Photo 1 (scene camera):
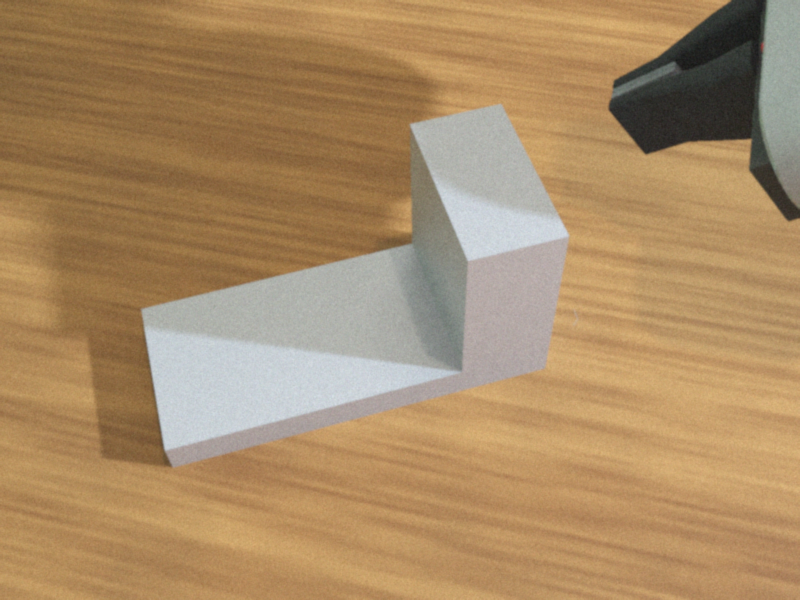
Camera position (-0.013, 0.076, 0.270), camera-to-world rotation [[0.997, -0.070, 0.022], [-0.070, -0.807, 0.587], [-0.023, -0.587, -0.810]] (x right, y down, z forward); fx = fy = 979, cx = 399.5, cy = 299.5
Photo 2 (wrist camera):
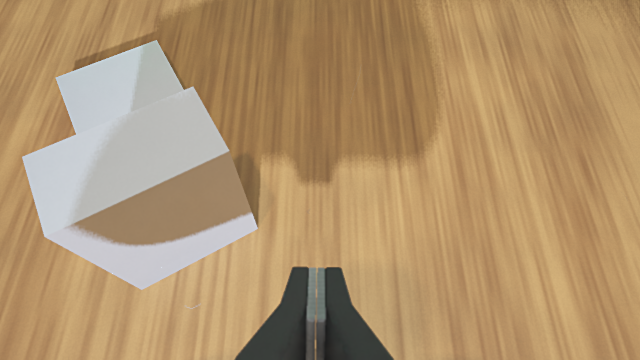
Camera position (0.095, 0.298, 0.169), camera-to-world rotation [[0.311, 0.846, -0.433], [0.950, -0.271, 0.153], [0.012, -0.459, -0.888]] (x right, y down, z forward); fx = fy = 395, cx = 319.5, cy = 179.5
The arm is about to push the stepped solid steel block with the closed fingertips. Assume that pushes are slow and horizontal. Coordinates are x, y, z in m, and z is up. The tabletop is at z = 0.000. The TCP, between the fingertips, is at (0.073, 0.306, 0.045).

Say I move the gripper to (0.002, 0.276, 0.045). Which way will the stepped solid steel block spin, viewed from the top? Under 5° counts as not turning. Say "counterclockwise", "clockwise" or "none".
counterclockwise
